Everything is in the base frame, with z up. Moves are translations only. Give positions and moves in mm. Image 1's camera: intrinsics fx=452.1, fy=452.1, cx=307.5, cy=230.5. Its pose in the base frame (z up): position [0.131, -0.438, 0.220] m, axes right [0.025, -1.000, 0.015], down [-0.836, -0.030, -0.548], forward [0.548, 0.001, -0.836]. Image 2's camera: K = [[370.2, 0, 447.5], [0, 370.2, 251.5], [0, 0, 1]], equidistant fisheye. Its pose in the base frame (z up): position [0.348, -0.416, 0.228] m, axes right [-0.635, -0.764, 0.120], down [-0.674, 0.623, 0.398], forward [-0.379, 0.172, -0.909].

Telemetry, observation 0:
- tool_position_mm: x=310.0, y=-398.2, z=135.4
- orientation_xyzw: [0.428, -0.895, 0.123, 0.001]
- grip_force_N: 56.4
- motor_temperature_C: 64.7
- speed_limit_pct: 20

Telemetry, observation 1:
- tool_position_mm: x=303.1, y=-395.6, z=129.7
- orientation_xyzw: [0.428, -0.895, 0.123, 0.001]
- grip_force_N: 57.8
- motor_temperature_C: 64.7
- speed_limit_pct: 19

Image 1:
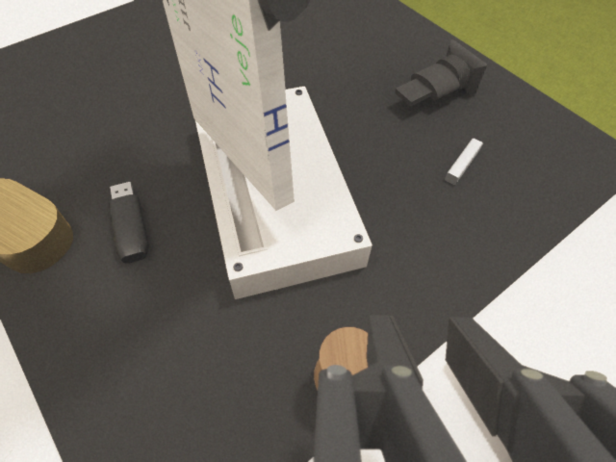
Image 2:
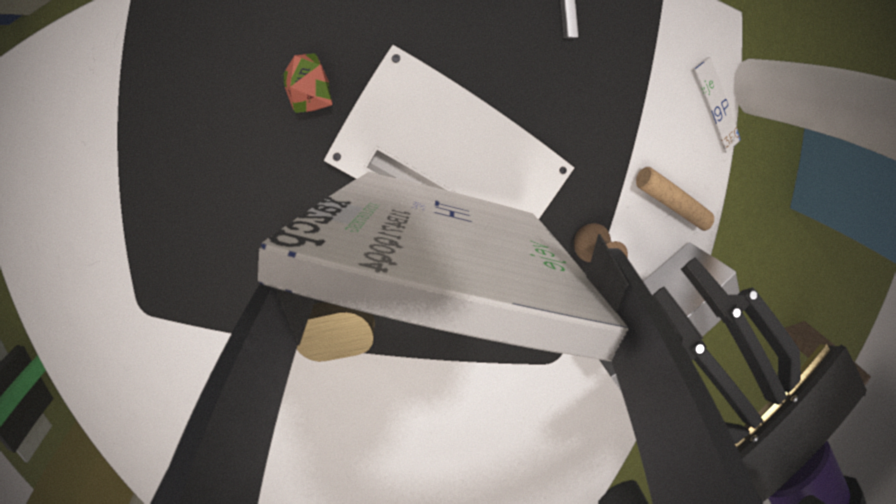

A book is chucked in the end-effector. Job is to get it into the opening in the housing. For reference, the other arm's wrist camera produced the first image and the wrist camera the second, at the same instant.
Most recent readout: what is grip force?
57.8 N
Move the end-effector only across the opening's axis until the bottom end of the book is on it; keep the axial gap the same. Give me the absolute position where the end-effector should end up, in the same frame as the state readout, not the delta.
x=301.7, y=-391.3, z=129.7
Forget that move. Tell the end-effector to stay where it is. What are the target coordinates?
x=303.1, y=-395.6, z=129.7
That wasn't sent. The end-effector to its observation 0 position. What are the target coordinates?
x=310.0, y=-398.2, z=135.4
